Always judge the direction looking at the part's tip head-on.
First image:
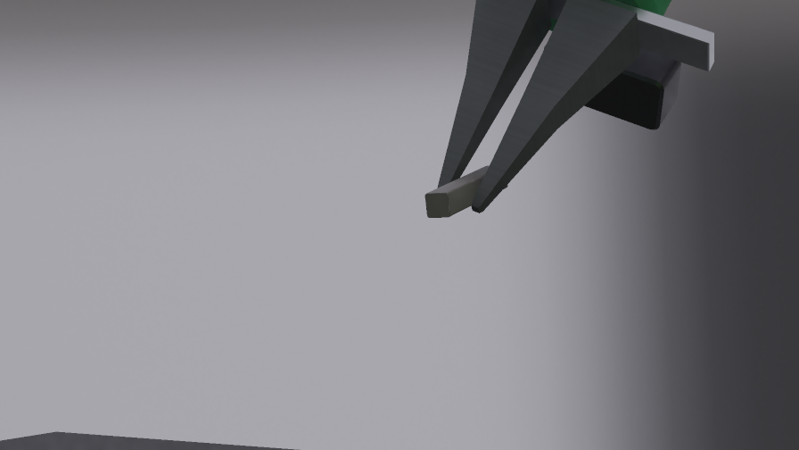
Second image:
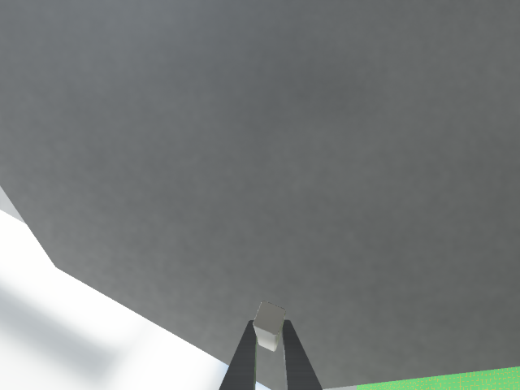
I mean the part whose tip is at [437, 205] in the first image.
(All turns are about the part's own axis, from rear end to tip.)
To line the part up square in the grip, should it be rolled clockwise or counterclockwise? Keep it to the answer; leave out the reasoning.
clockwise
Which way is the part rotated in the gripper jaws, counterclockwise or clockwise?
counterclockwise
